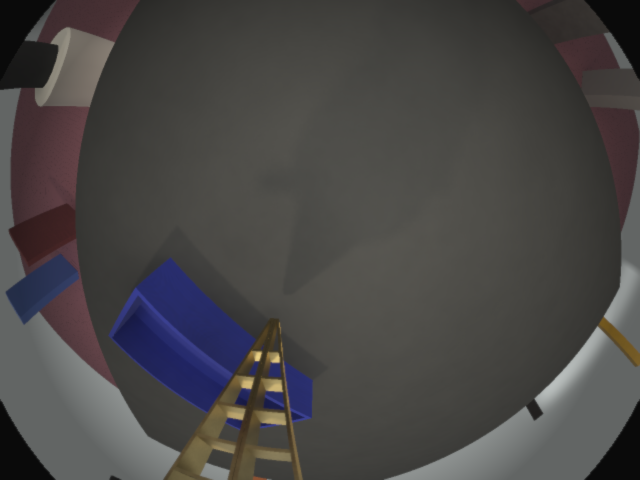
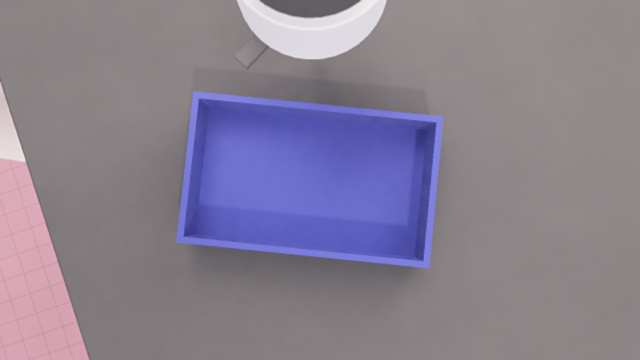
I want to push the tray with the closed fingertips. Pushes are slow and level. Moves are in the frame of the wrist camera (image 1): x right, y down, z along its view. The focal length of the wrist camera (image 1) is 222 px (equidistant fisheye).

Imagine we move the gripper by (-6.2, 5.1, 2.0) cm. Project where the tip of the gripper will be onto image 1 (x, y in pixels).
(211, 361)

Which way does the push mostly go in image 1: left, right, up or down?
left

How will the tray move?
It slides along with almost no turn.

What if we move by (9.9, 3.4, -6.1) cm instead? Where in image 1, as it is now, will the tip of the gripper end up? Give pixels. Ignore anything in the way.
(461, 411)

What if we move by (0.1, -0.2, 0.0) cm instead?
(276, 317)

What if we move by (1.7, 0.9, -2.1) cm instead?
(299, 349)

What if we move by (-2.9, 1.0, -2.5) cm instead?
(219, 348)
